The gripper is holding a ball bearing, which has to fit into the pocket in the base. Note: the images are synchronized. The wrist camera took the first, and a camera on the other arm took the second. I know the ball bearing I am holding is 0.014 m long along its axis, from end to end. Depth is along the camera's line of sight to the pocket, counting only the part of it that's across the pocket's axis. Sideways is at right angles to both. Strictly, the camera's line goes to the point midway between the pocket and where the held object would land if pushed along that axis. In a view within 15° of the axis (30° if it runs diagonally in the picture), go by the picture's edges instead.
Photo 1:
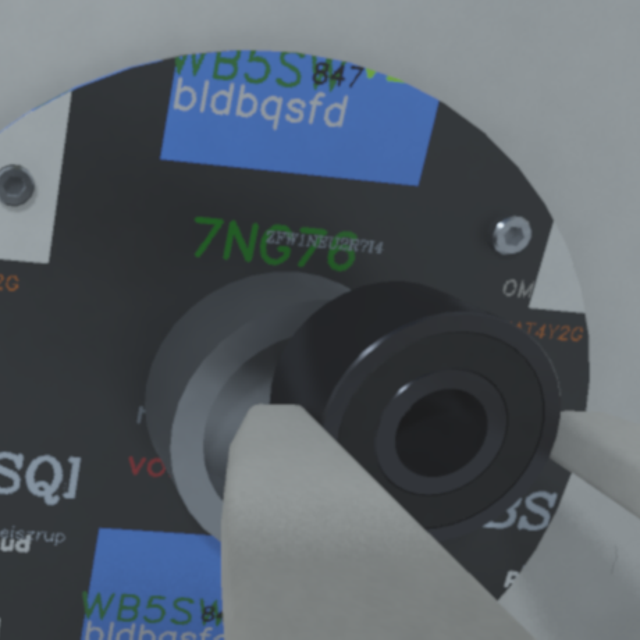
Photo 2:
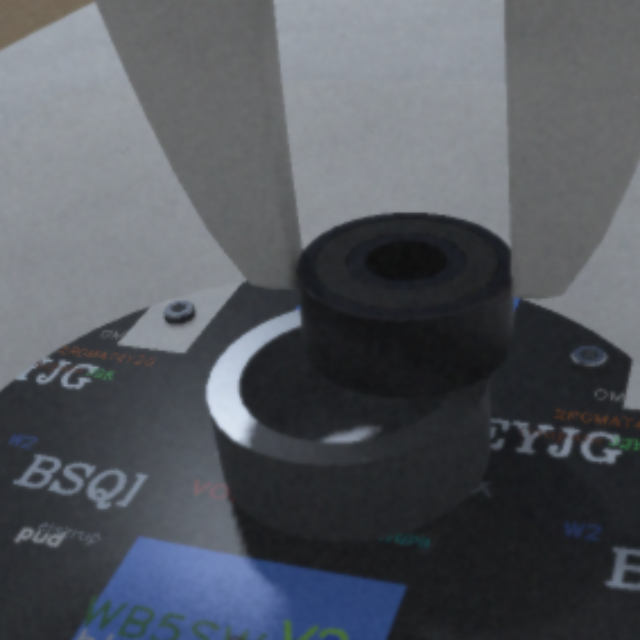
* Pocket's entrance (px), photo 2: (347, 373)
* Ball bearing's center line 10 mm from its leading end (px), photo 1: (423, 420)
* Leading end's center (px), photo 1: (378, 389)
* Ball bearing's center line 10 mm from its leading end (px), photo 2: (406, 280)
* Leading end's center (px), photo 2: (407, 335)
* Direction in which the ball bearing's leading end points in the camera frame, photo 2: [-0.07, 0.82, 0.56]
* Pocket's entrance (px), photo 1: (313, 436)
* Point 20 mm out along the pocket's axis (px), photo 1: (389, 513)
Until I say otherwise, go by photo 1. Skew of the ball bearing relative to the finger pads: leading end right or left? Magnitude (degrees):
Left, 4°
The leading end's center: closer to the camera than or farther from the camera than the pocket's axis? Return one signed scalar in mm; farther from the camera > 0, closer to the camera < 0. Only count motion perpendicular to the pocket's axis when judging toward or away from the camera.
1
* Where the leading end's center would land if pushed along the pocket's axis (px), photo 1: (371, 383)
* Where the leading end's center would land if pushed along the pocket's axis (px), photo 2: (408, 345)
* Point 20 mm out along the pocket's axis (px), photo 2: (335, 258)
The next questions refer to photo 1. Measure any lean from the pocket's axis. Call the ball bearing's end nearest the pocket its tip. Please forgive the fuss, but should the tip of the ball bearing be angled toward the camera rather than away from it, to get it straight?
No
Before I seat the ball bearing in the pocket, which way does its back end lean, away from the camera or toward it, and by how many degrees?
Away from the camera, by 2 degrees.
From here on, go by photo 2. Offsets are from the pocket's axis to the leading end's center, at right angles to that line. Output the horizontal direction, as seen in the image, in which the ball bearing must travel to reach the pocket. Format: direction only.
left
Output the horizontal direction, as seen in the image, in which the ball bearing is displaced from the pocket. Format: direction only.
right
